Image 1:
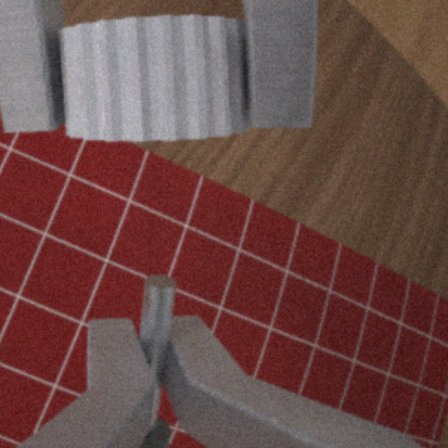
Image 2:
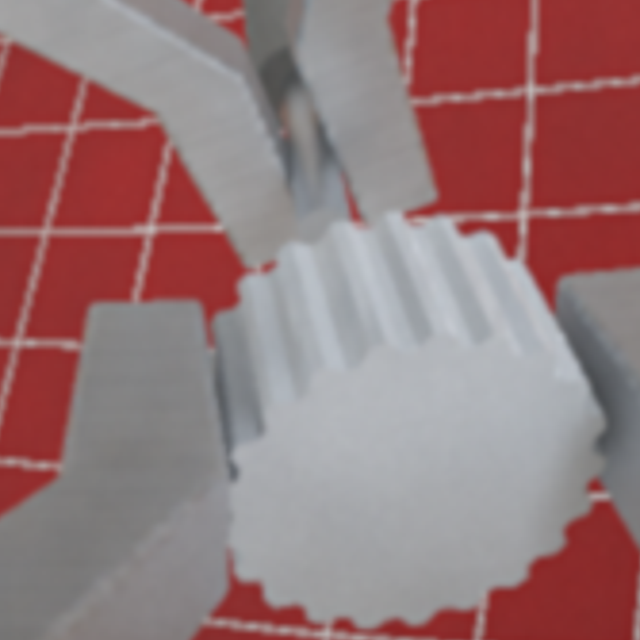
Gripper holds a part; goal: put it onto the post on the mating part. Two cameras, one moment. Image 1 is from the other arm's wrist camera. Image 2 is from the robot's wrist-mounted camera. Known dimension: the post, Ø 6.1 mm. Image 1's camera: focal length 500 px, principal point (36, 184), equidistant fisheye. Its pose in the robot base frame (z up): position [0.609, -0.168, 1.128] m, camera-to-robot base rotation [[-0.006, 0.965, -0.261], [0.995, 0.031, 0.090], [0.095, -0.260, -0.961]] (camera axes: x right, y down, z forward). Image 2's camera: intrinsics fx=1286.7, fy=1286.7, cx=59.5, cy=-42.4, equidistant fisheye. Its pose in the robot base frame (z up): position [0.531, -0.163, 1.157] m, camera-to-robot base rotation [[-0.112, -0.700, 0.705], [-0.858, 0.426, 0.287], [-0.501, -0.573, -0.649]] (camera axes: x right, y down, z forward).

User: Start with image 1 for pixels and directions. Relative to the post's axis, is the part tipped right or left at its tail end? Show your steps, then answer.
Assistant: Leading end at (158, 129)
10 mm back along its center line: (155, 70)
If it were straight, that would be at (159, 70)
The difference has a component of 4.7 px left
At about 5.88 px/mm, that's 4.7 / 5.88 = 0.8 mm
Its tail end leans asin(0.8 / 10) = 5° that way, so its leading end points right
Answer: Left
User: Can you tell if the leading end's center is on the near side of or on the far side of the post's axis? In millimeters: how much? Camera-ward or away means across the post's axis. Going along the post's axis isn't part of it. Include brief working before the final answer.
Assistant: Image 1: leading end at (158, 129), post at (160, 281)
Image 2: leading end at (375, 364), post at (325, 231)
Let g be the gap along the axis, d the offset away from image 1's camera, and s the offset to the right in image 1
s ≈ -2.3 mm
In image 1 it looks 25.5 mm out along the axis: 0.91 g + 0.41 d + 0.01 s = 25.5
In image 2 it looks 12.6 mm out along the axis: 0.52 g + 0.85 d - 0.05 s = 12.6
Solving: g = 29.6 mm, d = -3.4 mm
Answer: Near side, 3.4 mm
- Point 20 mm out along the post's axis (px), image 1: (168, 179)
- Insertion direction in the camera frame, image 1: [0.00, 0.97, 0.24]
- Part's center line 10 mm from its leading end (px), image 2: (397, 435)
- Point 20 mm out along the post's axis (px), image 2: (342, 336)
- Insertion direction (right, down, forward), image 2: [0.10, -0.32, 0.94]
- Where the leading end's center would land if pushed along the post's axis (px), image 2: (343, 203)
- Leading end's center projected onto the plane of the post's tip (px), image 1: (147, 287)
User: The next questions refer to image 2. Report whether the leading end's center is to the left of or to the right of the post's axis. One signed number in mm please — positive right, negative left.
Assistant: 2.5
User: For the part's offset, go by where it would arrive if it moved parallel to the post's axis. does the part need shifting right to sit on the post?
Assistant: no
